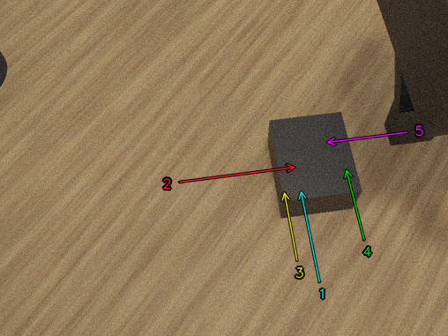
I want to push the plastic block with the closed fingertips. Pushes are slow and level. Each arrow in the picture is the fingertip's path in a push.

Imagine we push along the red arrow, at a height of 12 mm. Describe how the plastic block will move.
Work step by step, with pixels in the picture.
The push goes from [179, 182] to [294, 167].
In the picture, it goes mostly right.
The center of mass is at [311, 164].
The push's line passes through the center of mass.
Pushing right, through the center of mass, slides it with almost no turn.
Answer: It slides along with almost no turn.
